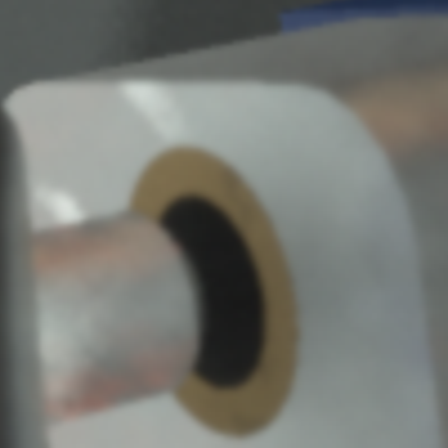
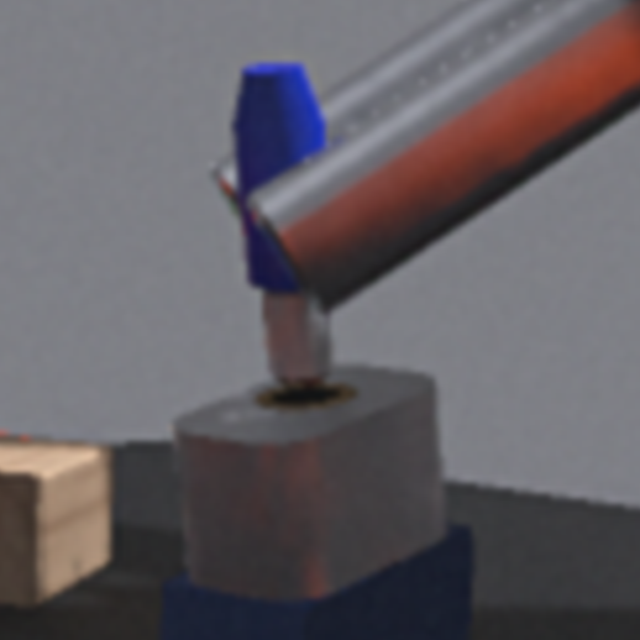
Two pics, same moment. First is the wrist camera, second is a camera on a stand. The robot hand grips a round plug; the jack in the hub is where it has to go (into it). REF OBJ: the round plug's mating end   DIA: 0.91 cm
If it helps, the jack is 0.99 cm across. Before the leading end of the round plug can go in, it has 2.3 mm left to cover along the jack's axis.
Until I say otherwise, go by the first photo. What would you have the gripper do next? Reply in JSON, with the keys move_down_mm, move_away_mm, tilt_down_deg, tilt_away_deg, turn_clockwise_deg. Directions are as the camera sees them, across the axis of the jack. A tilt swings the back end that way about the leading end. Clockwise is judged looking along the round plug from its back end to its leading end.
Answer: {"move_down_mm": 0.3, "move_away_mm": 0.0, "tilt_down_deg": 0, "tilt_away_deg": 0, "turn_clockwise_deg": 0}

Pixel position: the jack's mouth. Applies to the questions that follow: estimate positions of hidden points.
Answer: (207,292)

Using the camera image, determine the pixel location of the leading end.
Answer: (165,296)

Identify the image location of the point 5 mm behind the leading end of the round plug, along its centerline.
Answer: (78,318)

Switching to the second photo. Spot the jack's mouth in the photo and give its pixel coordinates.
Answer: (306,396)

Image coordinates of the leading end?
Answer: (302,379)

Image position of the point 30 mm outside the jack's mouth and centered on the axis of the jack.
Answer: (285,178)

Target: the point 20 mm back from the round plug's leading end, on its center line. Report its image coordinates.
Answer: (288,235)

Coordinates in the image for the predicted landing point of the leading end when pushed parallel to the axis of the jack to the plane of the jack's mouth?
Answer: (304,396)

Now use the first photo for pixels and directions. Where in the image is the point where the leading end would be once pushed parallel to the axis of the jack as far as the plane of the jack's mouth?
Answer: (205,286)
